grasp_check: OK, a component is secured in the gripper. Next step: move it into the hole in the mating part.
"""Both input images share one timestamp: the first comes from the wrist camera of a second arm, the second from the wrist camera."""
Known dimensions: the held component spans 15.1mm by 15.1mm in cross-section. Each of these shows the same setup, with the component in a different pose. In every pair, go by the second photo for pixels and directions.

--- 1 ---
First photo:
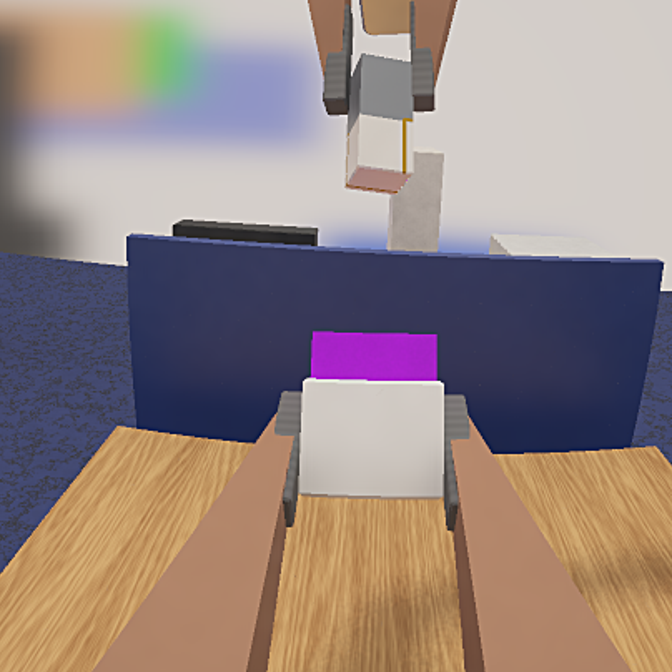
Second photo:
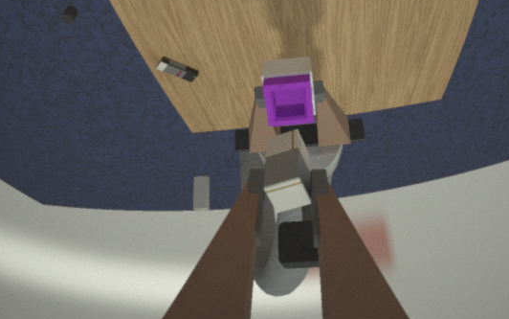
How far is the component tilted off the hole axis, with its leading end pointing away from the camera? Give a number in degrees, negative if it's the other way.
1
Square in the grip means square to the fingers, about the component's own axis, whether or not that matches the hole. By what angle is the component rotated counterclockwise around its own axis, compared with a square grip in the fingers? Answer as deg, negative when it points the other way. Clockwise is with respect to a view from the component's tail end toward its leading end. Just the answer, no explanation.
22
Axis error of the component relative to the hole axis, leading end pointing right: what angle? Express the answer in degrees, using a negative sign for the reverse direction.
0
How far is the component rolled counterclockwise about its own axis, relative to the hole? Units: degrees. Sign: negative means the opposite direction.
16
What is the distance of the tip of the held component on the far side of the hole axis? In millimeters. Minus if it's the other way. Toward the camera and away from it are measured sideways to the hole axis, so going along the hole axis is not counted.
-1.0

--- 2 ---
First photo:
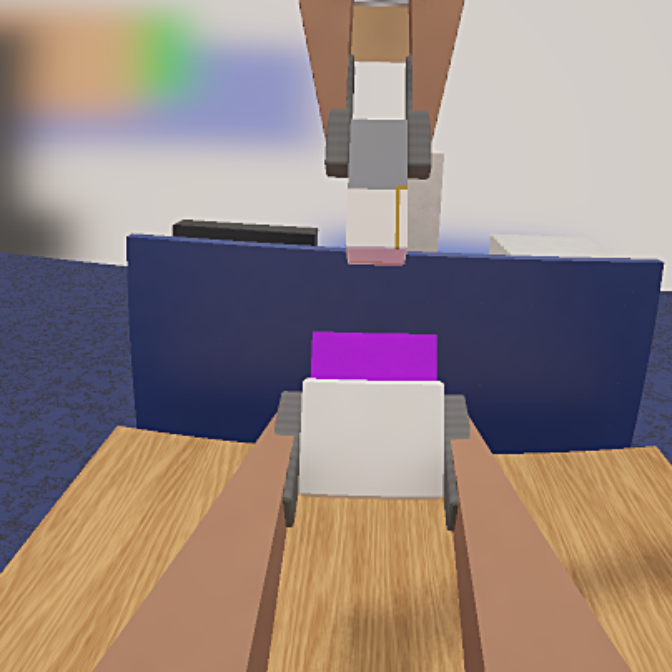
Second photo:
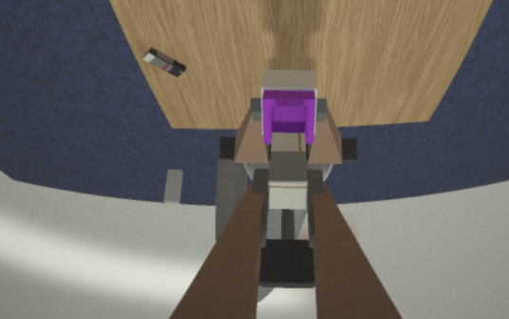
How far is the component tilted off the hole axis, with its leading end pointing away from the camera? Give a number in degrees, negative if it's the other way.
0
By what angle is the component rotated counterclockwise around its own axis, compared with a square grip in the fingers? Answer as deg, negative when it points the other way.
0
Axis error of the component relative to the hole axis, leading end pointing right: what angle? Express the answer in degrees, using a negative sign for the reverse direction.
0
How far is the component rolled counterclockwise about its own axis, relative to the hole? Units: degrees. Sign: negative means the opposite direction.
0
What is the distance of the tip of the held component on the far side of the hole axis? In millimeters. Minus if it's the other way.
0.0

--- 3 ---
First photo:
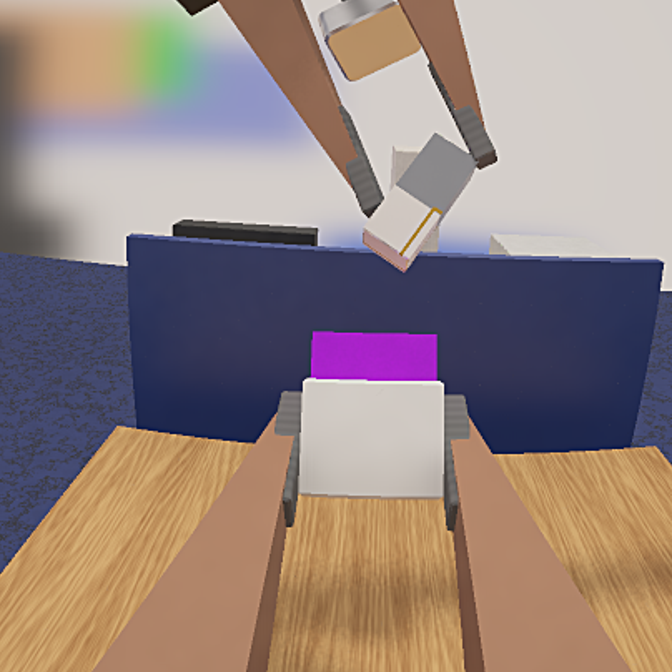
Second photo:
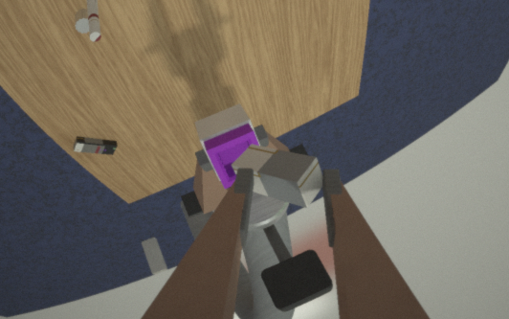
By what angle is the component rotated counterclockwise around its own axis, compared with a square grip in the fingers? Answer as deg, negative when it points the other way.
29
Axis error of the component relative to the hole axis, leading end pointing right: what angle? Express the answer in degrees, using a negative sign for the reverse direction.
-34
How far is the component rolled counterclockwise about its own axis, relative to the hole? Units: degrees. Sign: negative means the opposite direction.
2
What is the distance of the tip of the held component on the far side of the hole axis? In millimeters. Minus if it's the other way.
-13.7

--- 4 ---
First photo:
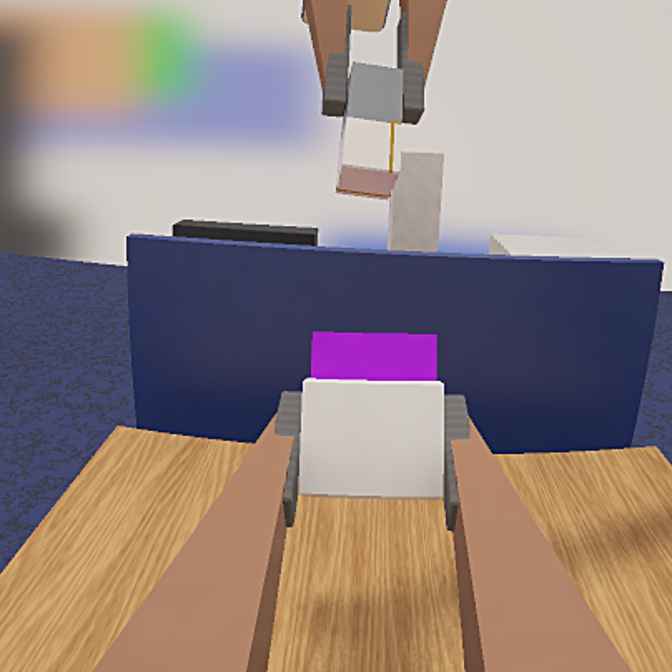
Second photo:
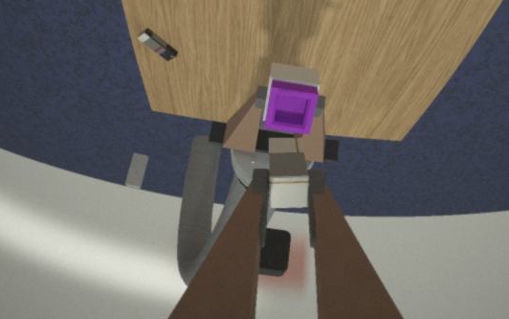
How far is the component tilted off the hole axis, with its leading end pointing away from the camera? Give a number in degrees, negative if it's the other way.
7
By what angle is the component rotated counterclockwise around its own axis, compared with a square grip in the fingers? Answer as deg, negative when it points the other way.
0
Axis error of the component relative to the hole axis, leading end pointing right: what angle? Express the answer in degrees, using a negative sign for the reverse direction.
-3
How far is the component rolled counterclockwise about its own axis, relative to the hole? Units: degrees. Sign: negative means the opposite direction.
10
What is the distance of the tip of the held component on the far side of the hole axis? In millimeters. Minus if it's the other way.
-0.5

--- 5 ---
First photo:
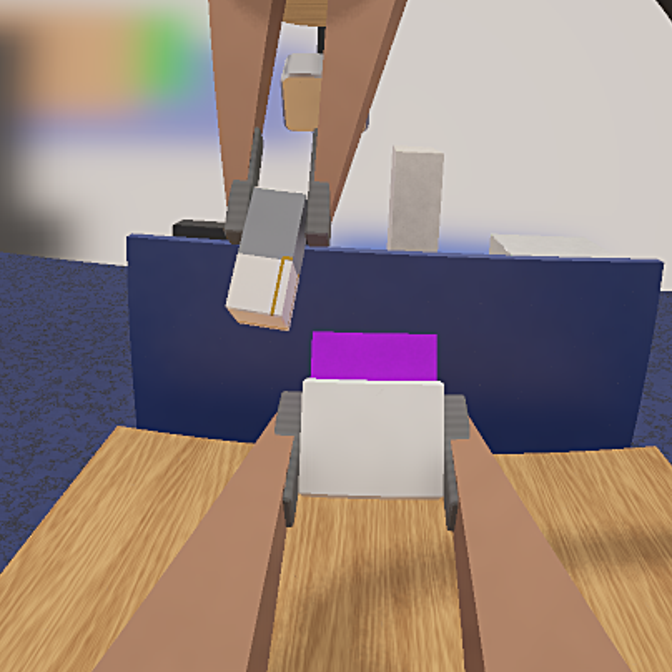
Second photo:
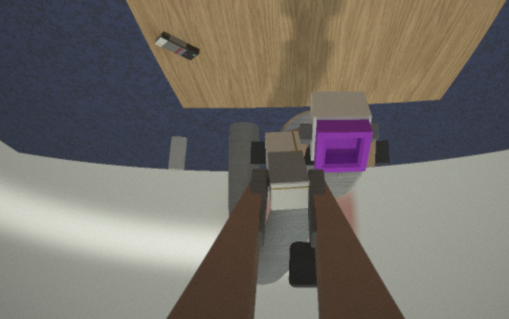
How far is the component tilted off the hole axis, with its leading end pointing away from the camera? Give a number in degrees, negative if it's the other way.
4
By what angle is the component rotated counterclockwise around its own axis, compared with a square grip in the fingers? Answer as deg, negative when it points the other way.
0
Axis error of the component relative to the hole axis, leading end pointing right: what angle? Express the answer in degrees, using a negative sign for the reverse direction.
-7
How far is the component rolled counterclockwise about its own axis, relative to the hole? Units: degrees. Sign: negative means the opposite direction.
-1
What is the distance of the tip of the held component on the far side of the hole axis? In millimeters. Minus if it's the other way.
-15.2

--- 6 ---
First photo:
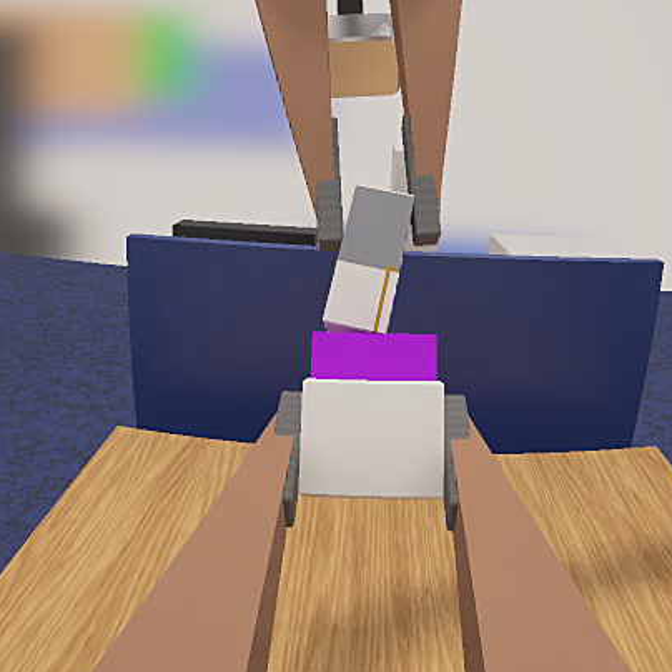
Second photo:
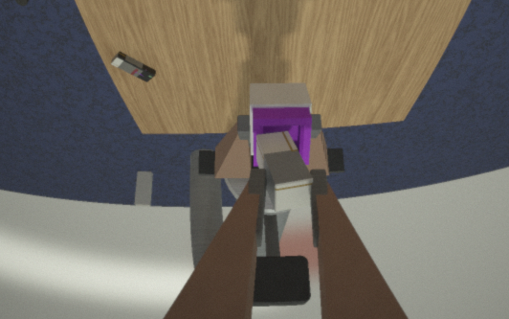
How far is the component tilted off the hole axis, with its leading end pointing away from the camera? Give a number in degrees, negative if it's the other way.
-2
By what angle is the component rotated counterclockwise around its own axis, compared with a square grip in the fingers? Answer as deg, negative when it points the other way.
-1
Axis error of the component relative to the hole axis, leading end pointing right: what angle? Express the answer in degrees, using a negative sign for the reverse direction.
-11
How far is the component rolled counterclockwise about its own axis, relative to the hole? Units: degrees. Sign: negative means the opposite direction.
0
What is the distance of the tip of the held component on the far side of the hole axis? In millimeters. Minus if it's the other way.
-0.6
